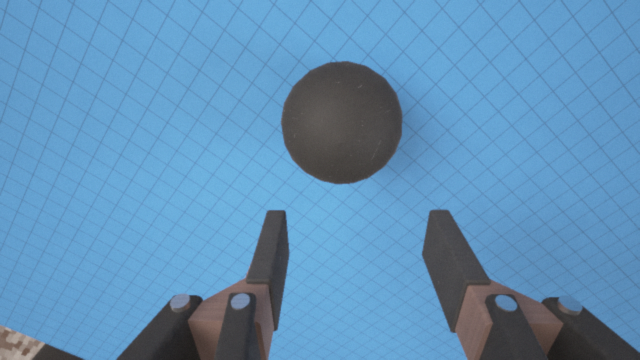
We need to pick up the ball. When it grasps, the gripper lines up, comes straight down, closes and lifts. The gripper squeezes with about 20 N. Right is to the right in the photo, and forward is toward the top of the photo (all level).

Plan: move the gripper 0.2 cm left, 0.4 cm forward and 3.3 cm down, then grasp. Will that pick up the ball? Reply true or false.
false
